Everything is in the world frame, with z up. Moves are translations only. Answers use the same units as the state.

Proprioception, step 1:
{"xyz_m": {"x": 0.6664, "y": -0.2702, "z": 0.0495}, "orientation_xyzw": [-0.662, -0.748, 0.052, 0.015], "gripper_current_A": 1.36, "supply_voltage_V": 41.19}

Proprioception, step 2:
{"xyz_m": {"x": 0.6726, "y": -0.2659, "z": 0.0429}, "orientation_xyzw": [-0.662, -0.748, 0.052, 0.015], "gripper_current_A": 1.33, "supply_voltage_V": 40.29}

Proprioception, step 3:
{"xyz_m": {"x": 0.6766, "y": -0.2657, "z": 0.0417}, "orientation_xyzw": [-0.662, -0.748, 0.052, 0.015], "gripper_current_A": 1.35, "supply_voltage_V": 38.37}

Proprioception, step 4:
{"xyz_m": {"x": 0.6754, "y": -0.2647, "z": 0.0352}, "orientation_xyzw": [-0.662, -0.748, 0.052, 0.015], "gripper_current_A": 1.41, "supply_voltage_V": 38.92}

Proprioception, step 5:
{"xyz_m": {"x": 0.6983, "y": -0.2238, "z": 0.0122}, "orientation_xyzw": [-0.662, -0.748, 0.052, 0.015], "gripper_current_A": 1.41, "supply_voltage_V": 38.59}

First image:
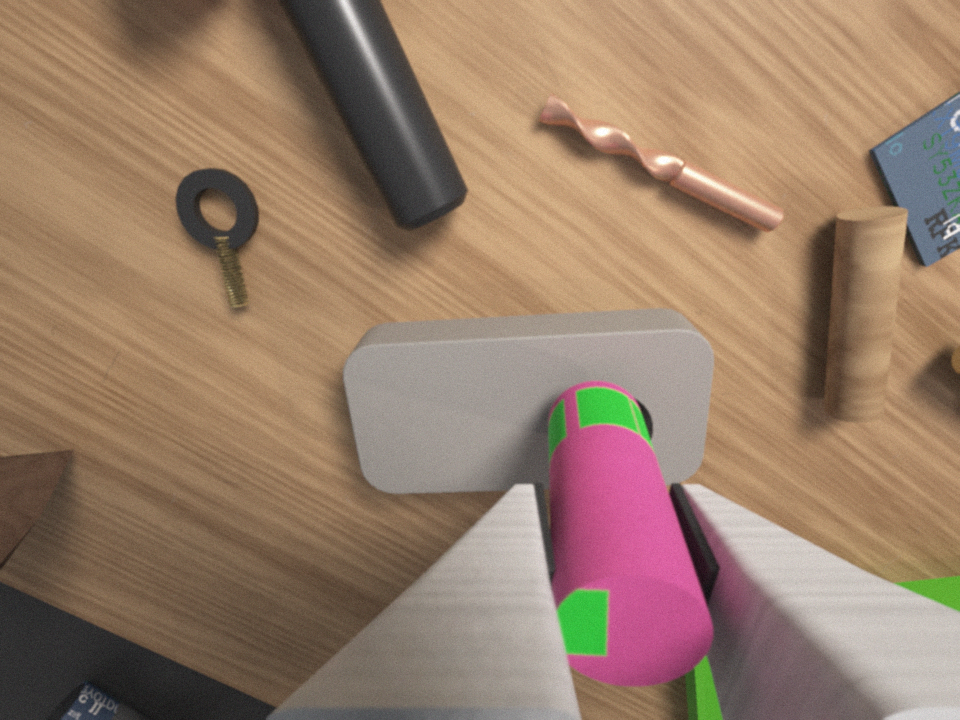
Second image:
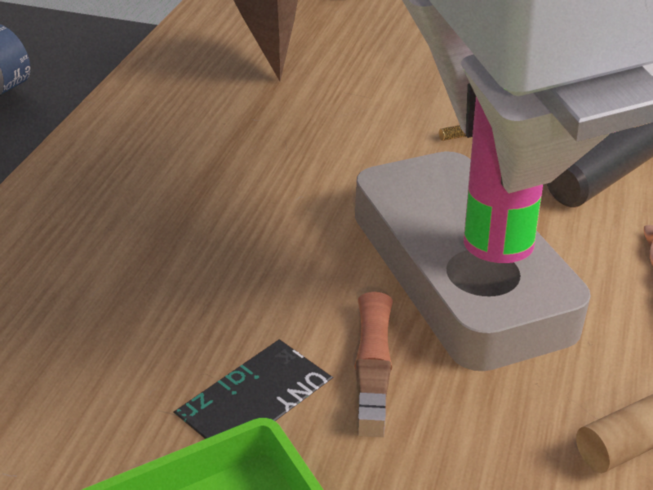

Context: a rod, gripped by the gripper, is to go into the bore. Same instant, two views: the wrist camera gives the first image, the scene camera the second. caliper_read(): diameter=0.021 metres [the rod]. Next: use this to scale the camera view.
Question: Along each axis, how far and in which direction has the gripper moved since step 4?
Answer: {"x": 0.0229, "y": 0.0409, "z": -0.0230}
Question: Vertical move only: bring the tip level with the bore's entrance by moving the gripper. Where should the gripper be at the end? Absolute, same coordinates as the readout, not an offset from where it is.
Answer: {"x": 0.6983, "y": -0.2238, "z": 0.0059}
